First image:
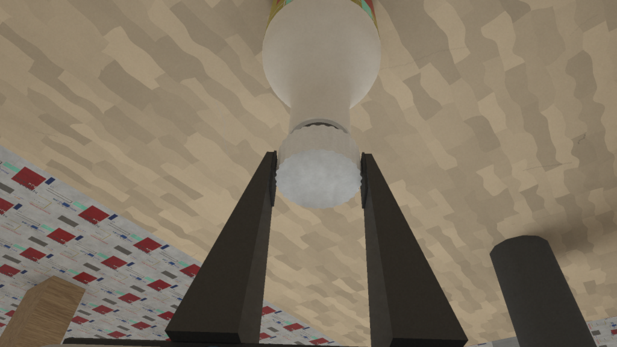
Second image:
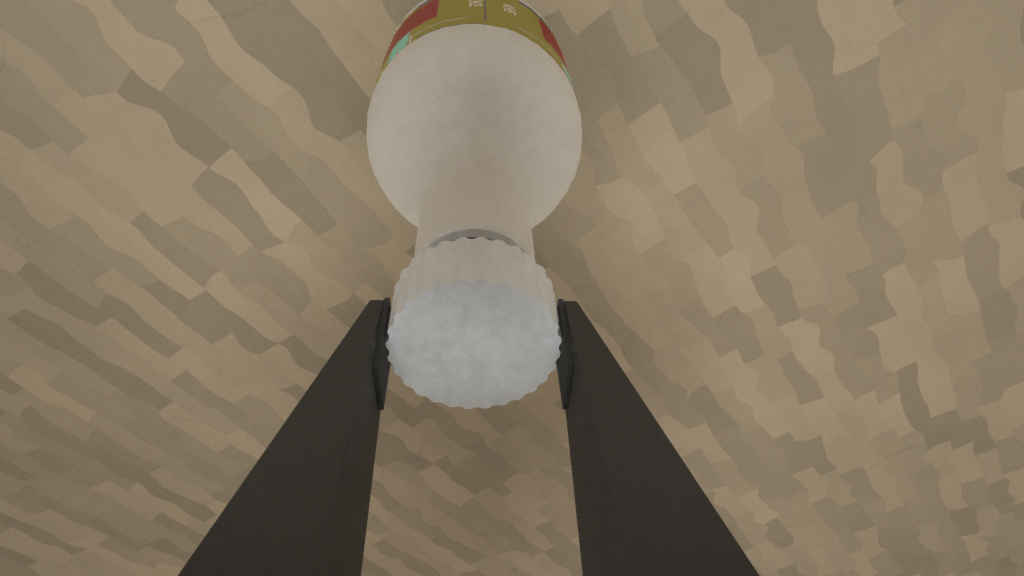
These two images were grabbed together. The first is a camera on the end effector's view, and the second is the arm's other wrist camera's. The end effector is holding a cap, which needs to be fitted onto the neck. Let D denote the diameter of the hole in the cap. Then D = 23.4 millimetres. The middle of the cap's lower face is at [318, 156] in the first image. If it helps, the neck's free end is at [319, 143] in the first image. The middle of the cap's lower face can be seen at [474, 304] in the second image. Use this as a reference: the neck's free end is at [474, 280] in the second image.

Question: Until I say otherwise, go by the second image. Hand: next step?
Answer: It's lined up and straight, so guide it straight on.
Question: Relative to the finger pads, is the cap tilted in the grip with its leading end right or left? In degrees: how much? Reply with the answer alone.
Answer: 0°
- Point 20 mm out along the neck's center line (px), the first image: [318, 186]
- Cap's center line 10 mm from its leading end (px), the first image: [318, 178]
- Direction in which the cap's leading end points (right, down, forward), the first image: [0.03, -0.73, 0.69]
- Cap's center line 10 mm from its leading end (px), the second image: [474, 344]
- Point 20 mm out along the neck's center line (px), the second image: [474, 359]
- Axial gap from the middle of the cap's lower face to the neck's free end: 7 mm
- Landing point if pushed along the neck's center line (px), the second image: [474, 280]
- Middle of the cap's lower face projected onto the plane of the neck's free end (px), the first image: [319, 143]
